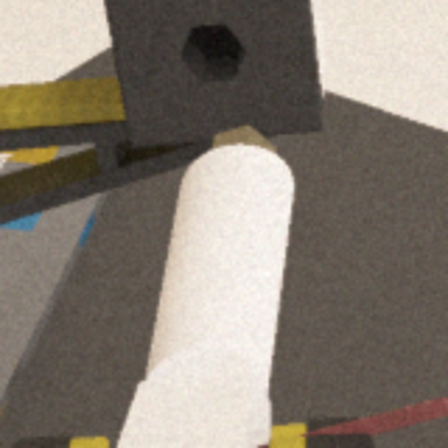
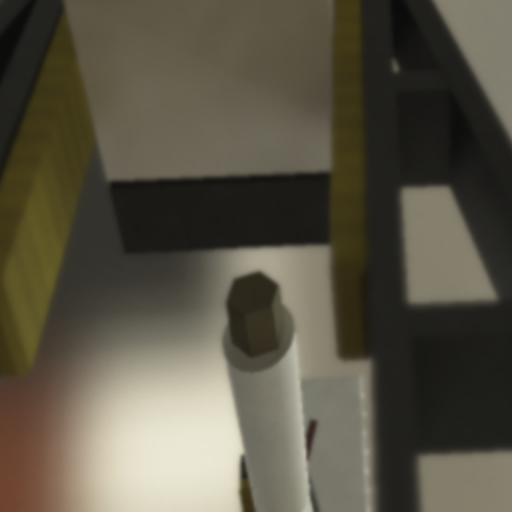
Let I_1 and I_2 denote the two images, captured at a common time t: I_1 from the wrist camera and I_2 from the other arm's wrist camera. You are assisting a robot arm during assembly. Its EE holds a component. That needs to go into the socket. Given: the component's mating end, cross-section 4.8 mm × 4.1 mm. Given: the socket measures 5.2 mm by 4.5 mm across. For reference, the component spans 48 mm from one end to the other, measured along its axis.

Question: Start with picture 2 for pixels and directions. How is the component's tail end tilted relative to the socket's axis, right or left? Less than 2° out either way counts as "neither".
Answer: neither

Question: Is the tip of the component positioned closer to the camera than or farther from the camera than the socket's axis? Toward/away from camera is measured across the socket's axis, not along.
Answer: farther

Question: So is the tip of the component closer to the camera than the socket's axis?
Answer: no

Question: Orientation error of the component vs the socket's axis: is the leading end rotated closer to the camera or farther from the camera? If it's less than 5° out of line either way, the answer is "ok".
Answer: ok

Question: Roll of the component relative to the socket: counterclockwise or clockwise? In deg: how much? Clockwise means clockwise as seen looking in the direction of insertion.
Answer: 12° counterclockwise
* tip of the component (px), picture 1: (242, 155)
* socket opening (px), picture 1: (213, 53)
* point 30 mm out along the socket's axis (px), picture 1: (178, 220)
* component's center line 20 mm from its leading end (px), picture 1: (220, 295)
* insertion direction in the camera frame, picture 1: [-0.06, -0.51, 0.86]
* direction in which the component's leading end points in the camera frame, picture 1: [-0.05, -0.51, 0.86]
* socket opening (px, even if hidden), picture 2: (244, 167)
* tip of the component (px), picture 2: (252, 291)
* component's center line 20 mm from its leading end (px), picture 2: (272, 431)
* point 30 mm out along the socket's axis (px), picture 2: (278, 411)
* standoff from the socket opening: 18 mm
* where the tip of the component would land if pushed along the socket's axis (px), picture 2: (230, 138)
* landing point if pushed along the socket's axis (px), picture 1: (254, 66)
